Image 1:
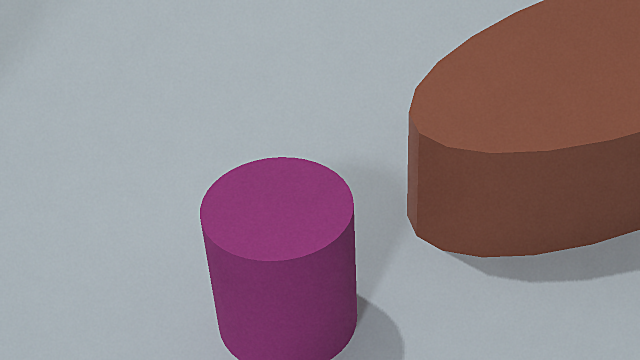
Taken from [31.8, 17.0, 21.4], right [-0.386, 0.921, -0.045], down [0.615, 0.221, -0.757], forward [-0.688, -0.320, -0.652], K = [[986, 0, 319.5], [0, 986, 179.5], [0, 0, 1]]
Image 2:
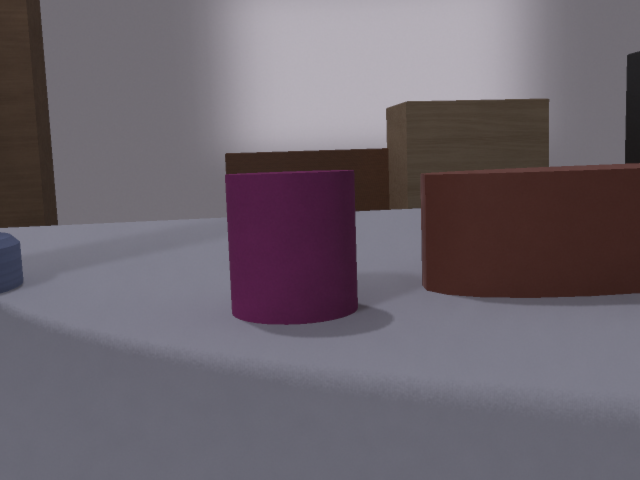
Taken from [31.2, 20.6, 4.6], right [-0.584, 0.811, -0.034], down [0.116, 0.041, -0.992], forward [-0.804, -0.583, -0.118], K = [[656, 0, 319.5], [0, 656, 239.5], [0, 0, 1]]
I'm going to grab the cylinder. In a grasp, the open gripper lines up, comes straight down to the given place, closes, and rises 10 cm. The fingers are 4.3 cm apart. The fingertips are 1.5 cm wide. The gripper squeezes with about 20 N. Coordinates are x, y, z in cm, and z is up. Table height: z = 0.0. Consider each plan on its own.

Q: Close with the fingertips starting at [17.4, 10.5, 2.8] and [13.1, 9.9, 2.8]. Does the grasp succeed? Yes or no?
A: No

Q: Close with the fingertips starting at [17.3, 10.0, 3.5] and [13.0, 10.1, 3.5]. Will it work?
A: No
